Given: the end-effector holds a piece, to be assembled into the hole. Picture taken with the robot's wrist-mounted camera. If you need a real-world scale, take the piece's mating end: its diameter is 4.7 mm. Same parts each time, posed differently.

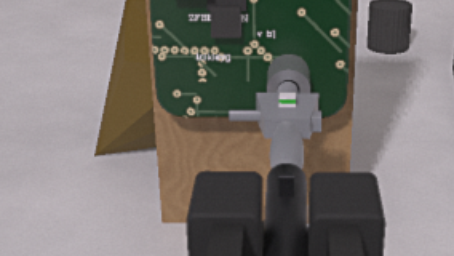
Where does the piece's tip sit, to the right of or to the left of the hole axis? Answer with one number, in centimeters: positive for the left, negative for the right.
0.02

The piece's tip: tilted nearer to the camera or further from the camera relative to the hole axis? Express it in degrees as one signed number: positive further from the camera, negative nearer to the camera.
0

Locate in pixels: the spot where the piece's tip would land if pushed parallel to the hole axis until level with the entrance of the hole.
(287, 90)

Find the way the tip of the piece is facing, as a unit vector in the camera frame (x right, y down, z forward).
[0.01, -0.47, 0.88]

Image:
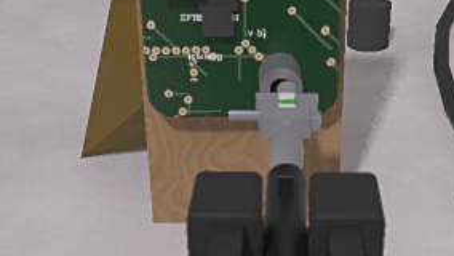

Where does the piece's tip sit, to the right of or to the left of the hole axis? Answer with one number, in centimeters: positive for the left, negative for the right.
-0.13

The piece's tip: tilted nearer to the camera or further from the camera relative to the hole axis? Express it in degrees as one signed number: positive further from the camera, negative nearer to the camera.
0

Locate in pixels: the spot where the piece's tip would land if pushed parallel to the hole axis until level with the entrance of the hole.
(286, 87)

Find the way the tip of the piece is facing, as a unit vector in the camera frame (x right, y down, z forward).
[0.01, -0.47, 0.88]

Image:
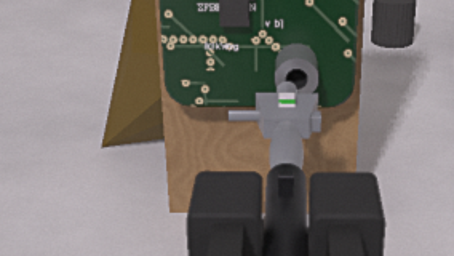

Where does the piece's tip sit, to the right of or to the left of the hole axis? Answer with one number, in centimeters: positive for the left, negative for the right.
0.23

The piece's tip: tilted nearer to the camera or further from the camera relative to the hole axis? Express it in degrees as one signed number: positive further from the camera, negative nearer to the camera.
0

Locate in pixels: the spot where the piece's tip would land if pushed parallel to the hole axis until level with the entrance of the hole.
(286, 86)

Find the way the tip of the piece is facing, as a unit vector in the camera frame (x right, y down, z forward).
[0.01, -0.47, 0.88]
